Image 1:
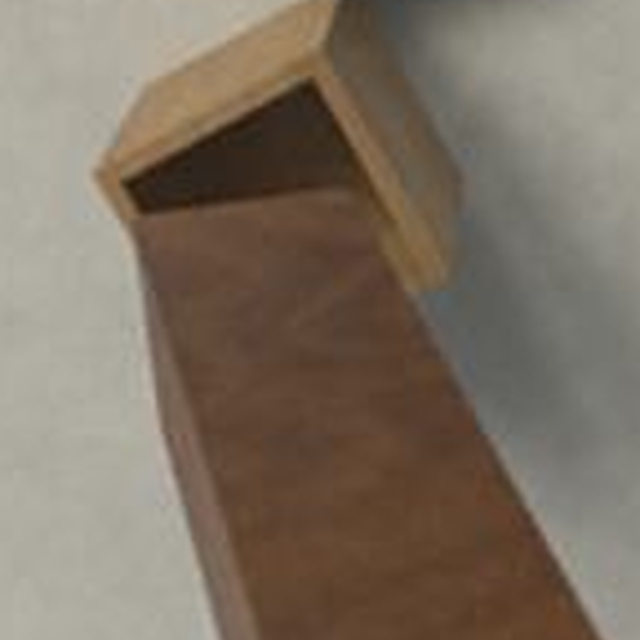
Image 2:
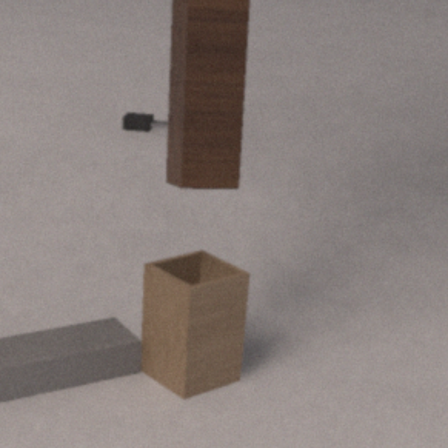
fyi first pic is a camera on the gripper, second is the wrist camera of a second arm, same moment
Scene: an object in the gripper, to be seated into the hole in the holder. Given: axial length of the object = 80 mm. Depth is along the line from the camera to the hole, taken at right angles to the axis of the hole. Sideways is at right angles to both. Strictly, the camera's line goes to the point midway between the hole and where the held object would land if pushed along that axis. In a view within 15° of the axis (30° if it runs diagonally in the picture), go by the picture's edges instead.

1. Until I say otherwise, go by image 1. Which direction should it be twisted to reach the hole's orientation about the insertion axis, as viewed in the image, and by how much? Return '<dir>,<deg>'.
counterclockwise,23

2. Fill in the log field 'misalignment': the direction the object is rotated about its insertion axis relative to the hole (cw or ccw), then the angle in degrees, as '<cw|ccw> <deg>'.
cw 23

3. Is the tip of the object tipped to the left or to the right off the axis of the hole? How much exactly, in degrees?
Left, 12 degrees

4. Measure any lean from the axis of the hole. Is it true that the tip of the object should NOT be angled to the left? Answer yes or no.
yes
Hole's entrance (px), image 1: [272, 225]
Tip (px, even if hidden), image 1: [252, 305]
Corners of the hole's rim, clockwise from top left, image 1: [119, 182], [312, 75], [423, 269], [232, 371]
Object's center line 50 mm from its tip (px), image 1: [363, 581]
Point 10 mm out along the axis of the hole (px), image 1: [259, 261]
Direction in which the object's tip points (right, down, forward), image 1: [-0.20, -0.34, 0.92]
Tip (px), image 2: [201, 186]
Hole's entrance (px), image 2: [196, 268]
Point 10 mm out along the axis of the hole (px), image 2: [199, 230]
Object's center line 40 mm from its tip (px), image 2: [210, 7]
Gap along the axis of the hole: 21.1 mm
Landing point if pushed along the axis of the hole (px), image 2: [196, 267]
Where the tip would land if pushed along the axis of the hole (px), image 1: [279, 227]
